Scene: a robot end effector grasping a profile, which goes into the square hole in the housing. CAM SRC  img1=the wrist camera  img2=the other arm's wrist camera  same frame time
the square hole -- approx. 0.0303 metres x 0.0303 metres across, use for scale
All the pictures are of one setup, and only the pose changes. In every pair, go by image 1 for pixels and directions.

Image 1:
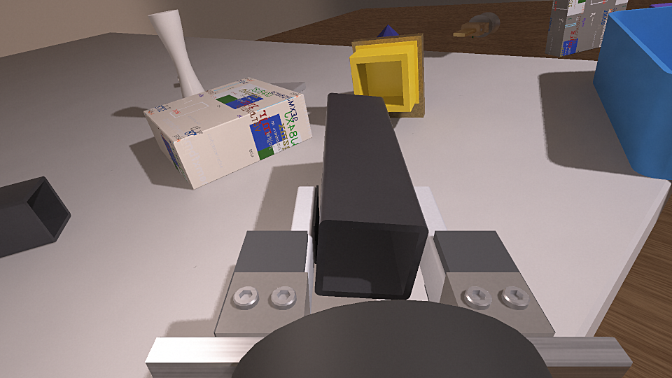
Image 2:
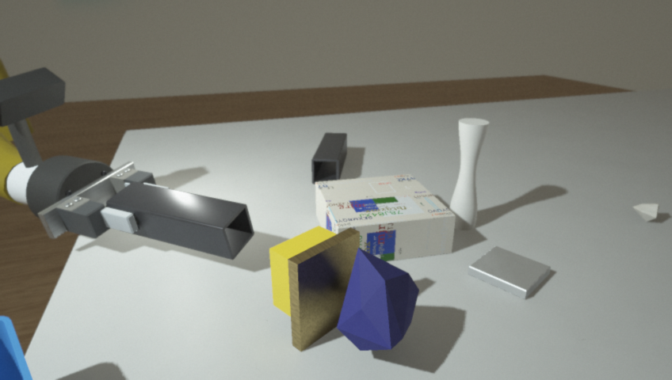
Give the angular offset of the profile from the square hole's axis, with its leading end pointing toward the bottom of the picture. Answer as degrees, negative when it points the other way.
3
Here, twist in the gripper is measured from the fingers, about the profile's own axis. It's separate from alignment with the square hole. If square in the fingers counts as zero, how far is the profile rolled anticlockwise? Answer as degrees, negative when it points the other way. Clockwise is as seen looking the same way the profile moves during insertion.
-5
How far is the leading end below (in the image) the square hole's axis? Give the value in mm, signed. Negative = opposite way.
0
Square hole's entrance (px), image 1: [380, 85]
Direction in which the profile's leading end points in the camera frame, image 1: [0.00, -0.54, 0.84]
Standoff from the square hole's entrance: 61 mm

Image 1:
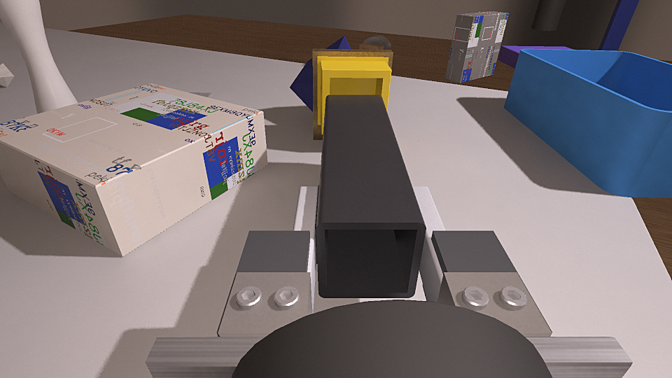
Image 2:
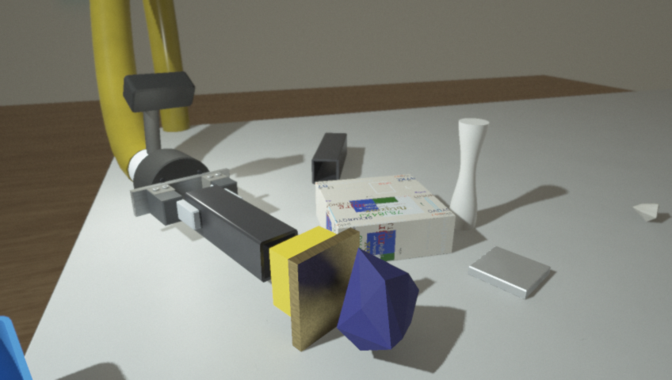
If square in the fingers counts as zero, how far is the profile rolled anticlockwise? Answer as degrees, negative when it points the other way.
0
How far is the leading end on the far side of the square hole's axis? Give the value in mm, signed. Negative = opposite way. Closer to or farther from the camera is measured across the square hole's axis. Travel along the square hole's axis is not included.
2
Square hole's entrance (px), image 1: [355, 103]
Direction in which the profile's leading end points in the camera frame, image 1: [0.00, -0.54, 0.84]
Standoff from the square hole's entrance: 19 mm

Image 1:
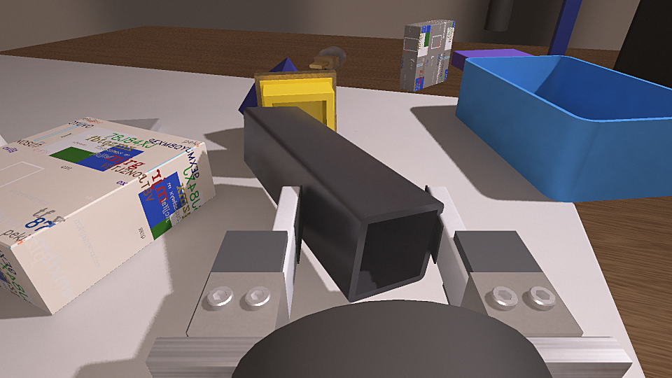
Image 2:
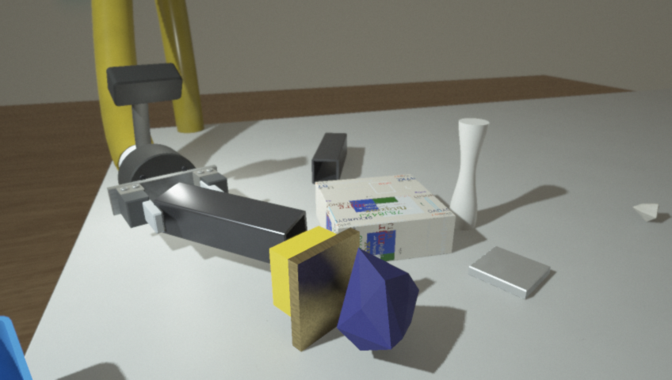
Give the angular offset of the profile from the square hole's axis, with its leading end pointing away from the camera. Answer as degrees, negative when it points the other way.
1
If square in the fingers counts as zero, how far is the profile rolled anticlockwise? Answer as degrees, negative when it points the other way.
-7
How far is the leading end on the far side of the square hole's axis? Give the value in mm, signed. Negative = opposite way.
-4
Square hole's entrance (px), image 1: [301, 127]
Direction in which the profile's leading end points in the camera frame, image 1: [-0.48, -0.44, 0.76]
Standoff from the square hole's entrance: 18 mm

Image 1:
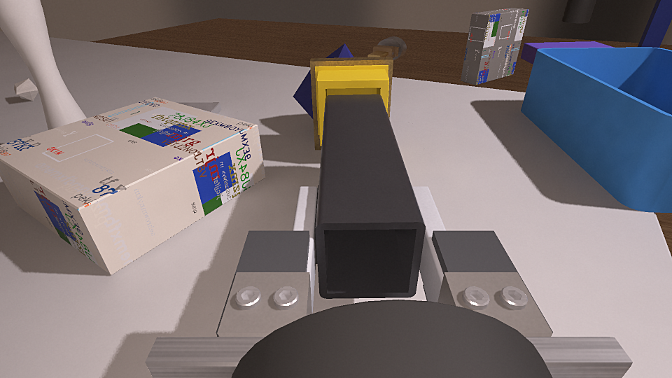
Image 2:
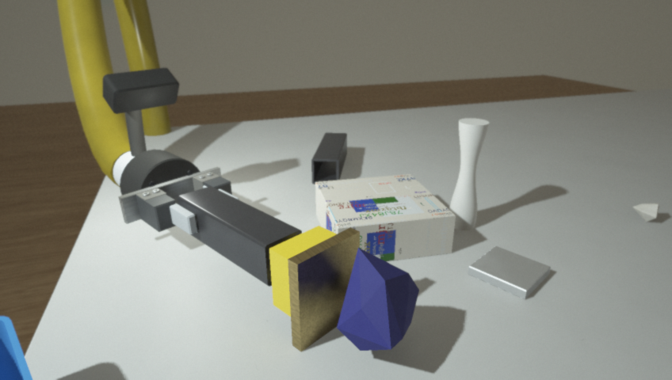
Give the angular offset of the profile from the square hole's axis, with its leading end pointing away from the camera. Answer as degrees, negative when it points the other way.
0
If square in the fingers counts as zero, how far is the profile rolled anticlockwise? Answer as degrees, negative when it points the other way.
1
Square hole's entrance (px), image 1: [352, 114]
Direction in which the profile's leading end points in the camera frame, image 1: [0.00, -0.54, 0.84]
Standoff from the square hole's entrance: 11 mm
